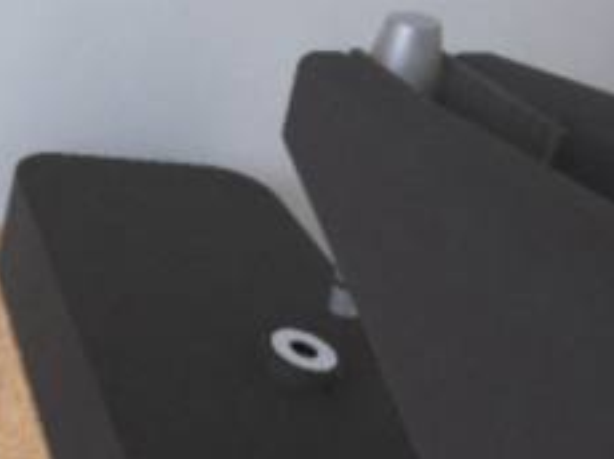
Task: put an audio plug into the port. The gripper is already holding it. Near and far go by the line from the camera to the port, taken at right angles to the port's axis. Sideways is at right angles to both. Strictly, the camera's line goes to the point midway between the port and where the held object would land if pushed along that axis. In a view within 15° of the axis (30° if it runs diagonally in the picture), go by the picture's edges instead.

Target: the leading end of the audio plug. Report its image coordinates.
(342, 311)
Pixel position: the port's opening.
(303, 349)
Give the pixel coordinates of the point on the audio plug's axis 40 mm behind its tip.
(413, 21)
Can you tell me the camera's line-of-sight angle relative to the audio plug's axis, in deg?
57°
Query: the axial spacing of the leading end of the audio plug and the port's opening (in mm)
8.8 mm
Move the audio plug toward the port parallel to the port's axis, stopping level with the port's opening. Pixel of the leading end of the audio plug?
(321, 365)
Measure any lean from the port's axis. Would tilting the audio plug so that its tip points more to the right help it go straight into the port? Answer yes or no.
no
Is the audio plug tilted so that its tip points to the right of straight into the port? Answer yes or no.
yes
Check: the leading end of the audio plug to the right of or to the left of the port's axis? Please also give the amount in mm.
Right, 2.6 mm
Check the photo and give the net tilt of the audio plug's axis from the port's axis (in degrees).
7°
